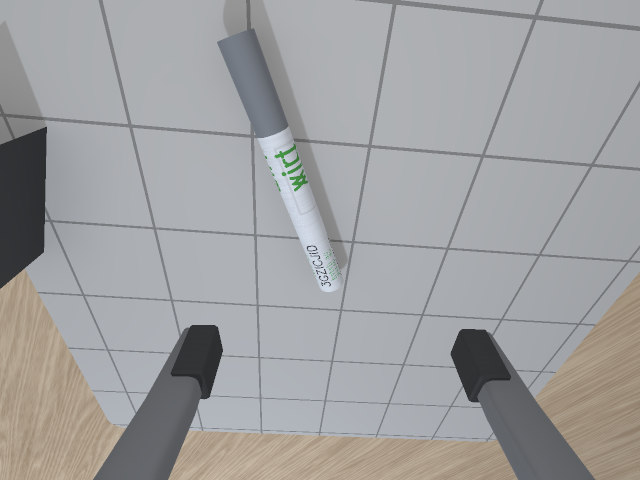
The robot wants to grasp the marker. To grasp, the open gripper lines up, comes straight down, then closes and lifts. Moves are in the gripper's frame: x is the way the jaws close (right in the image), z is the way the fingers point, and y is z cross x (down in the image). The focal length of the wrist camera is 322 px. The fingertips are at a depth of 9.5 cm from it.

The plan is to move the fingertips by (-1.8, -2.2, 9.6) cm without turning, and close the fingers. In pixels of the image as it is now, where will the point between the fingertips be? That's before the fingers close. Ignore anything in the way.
(295, 154)

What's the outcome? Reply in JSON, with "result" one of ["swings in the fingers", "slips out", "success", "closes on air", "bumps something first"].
{"result": "success"}

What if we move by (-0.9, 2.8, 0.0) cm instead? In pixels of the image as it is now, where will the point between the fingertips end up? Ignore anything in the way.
(308, 393)

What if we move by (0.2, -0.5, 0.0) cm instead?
(346, 328)

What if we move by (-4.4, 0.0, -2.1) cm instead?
(160, 410)

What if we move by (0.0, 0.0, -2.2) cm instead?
(343, 414)

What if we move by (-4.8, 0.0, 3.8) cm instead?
(211, 257)

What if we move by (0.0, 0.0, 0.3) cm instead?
(337, 333)

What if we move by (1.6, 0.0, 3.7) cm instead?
(374, 263)

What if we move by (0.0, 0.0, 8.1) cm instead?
(330, 208)
